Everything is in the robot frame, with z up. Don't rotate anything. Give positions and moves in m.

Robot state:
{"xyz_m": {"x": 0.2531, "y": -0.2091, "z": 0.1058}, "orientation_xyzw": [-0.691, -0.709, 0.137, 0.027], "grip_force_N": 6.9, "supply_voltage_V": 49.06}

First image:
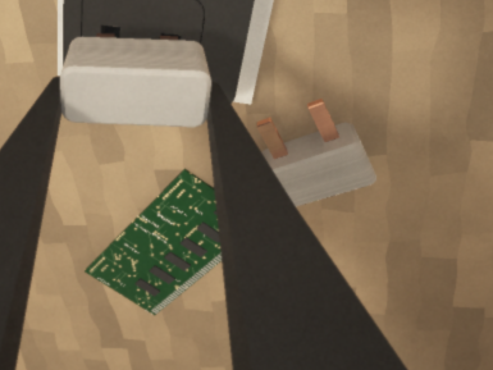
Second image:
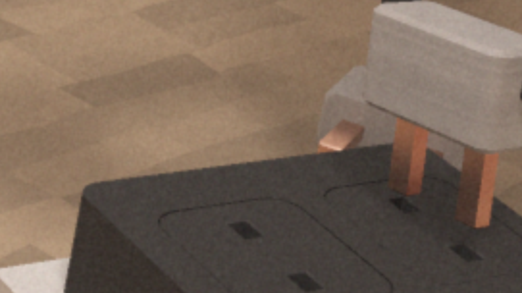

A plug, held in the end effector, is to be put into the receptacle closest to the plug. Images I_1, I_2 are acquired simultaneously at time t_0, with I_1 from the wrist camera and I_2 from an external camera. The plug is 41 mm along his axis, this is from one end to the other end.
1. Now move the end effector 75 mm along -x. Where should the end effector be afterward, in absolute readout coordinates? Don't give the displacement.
{"x": 0.1781, "y": -0.2091, "z": 0.1058}
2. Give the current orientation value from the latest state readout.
[-0.691, -0.709, 0.137, 0.027]
